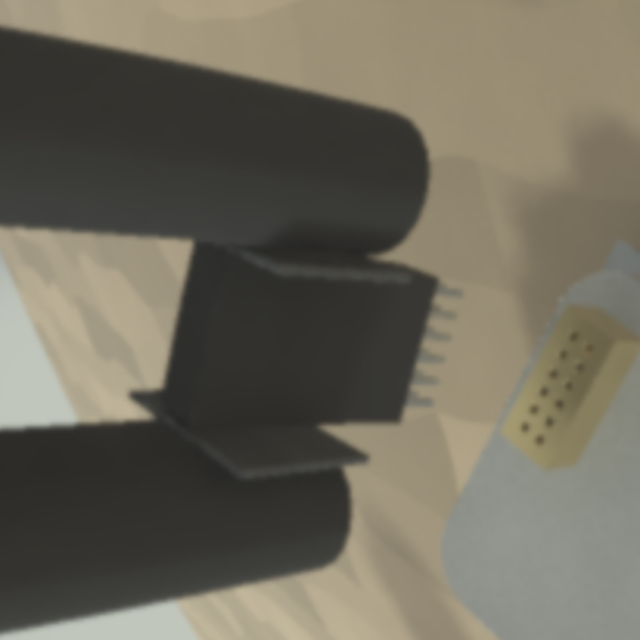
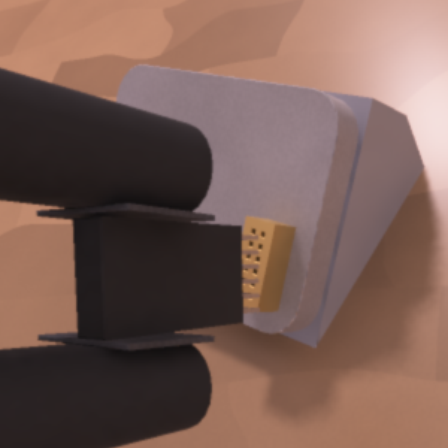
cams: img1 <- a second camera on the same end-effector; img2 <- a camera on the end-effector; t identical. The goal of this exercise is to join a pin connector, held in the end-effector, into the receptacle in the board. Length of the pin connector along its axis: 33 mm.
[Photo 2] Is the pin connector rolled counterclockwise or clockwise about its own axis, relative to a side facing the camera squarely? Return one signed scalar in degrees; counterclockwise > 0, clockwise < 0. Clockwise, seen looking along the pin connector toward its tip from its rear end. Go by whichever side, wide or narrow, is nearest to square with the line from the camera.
-2

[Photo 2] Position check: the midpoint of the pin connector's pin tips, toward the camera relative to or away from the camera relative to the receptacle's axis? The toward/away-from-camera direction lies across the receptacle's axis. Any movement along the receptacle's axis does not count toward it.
toward

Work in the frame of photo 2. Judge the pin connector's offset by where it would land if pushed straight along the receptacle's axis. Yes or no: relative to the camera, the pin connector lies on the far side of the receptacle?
No

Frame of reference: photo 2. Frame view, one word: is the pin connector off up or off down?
down

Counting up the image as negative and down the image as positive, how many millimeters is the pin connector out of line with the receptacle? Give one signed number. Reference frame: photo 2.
+1.8 mm

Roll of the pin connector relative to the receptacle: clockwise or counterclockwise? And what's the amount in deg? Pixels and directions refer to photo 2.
counterclockwise, 15 degrees

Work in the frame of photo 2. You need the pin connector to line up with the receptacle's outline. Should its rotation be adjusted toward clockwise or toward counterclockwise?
It should be adjusted toward clockwise.

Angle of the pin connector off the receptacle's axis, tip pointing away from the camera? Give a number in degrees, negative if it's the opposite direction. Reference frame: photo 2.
2

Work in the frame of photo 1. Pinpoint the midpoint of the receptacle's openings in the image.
[555, 388]

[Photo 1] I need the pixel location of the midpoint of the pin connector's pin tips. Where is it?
[437, 345]

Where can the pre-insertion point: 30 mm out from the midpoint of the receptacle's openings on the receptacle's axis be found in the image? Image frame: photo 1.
[369, 401]

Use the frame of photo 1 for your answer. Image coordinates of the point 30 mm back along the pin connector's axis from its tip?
[217, 331]

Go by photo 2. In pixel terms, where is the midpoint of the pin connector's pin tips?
[251, 273]

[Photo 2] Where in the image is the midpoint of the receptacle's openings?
[251, 264]

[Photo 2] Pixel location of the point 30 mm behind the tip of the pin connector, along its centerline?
[107, 278]

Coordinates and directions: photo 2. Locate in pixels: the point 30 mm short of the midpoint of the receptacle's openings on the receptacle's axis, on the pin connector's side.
[123, 257]

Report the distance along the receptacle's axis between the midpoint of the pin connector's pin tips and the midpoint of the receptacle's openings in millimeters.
10.7 mm

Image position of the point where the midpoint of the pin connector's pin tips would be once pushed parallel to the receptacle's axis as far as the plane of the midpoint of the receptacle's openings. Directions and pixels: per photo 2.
[289, 275]

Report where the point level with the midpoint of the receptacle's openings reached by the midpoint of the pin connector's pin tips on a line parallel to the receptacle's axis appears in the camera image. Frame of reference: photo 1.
[496, 344]

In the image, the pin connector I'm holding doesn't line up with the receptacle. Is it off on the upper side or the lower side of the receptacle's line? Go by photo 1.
upper

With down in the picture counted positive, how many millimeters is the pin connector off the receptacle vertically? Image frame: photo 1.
-5.4 mm
